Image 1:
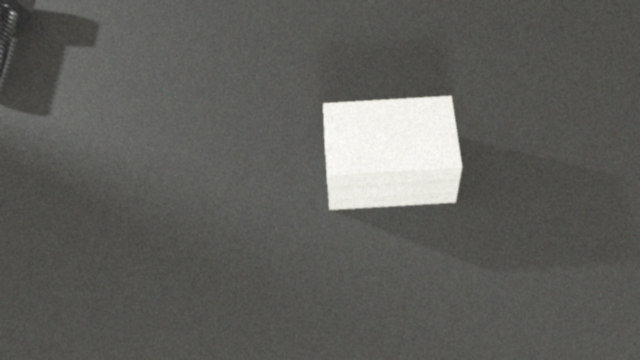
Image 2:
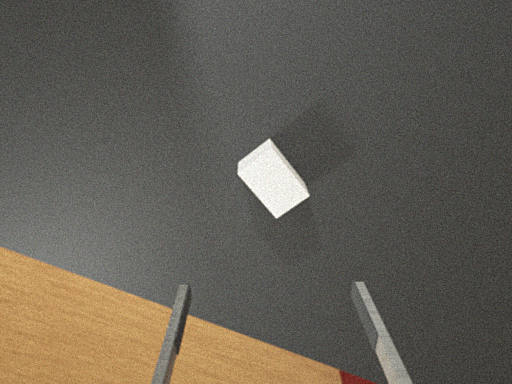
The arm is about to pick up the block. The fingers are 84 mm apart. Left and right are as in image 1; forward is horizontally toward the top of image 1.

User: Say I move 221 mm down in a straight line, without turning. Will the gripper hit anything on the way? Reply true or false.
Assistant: true
